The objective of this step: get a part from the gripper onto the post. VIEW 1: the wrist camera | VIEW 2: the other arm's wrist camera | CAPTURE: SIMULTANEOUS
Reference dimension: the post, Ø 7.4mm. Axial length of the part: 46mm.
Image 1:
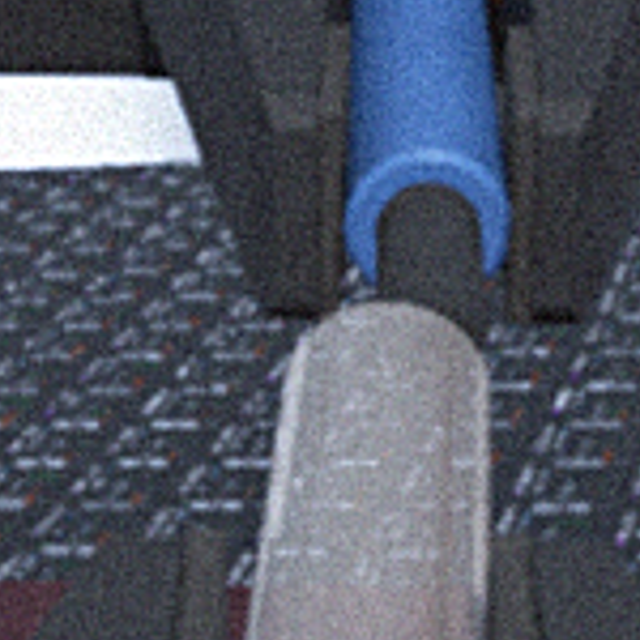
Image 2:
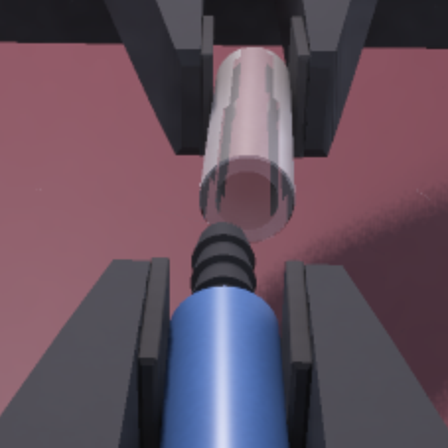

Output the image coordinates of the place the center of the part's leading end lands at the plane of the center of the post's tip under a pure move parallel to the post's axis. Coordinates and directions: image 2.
[248, 234]

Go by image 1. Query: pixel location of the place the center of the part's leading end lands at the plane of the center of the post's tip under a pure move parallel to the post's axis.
[386, 329]

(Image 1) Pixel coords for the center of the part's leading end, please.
[387, 391]

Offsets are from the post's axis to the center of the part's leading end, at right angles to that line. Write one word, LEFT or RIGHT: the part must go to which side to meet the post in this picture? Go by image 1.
RIGHT

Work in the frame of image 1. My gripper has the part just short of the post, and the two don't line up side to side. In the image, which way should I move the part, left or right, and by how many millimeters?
Right, 2.9 mm

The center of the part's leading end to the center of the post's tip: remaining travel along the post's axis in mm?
8.6 mm

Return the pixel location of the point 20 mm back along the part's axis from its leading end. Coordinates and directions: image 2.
[249, 143]

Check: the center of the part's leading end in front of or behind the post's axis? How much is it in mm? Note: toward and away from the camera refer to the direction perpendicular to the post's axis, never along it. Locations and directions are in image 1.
1.5 mm in front

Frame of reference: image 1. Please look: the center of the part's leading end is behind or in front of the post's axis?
In front

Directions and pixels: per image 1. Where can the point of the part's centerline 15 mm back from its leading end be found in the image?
[376, 528]

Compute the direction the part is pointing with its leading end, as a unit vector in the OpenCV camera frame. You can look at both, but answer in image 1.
[0.07, -0.55, 0.83]

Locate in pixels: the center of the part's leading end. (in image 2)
[246, 201]

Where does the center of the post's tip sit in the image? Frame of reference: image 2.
[223, 243]

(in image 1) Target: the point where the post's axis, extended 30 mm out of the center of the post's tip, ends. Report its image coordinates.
[446, 600]

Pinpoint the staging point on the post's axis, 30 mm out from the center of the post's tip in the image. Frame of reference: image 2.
[222, 140]

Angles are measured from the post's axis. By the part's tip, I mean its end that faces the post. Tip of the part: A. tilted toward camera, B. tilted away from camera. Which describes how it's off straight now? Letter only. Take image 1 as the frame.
A

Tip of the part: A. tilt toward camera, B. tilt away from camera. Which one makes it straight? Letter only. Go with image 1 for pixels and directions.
B

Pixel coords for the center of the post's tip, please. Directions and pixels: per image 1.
[433, 349]

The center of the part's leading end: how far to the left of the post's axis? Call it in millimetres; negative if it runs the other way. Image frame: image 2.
-3.0

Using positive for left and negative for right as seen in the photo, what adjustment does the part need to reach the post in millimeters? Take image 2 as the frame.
+3.0 mm
